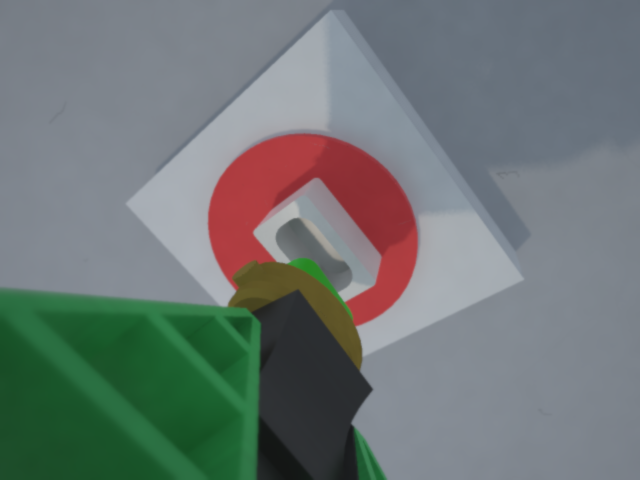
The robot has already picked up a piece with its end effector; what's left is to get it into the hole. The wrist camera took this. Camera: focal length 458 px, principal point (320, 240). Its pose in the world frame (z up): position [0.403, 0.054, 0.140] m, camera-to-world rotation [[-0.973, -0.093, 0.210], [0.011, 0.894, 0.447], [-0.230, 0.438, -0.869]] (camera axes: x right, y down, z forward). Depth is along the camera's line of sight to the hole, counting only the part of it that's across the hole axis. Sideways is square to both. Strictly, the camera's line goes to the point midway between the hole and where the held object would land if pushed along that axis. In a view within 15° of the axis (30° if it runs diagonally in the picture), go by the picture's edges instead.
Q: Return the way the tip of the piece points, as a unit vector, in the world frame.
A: [0.00, 0.00, -1.00]
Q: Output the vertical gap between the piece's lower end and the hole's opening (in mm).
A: 15.2 mm
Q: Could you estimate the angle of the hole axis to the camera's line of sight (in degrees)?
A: 31.9 degrees
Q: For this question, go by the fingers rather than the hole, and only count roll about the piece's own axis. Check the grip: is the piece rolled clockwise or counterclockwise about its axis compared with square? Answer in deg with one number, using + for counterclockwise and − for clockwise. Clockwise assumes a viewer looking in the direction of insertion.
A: -4.7
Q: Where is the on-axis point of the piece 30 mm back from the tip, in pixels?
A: (279, 383)
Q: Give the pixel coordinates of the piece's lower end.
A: (317, 295)
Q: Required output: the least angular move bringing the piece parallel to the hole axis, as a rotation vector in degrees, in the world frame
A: [0, 0, 0]
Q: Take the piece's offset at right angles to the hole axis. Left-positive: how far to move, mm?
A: 4.9 mm
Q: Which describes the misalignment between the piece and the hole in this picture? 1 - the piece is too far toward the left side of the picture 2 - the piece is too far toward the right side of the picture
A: 2
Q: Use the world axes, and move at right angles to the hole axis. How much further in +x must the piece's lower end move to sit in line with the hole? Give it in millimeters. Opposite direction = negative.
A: 4.5
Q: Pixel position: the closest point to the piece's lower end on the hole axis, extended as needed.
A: (299, 286)
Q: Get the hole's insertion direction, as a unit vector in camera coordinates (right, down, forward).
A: [0.23, -0.44, 0.87]
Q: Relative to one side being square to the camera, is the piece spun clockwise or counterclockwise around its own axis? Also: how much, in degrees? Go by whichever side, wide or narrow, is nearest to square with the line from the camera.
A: Clockwise, 35.4 degrees
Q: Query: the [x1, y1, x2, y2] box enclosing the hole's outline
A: [275, 217, 352, 294]
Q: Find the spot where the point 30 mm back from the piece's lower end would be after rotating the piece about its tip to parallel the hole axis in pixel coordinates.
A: (279, 383)
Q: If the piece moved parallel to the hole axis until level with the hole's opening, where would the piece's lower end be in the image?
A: (330, 265)
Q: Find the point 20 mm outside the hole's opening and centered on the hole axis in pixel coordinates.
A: (293, 297)
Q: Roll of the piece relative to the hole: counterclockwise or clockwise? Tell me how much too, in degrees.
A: Clockwise, 4.7 degrees
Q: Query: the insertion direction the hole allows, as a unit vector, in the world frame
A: [0.00, 0.00, -1.00]
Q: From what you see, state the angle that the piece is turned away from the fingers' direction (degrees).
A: 17.1 degrees
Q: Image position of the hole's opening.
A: (314, 257)
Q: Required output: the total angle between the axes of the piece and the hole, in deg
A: 0.0 degrees
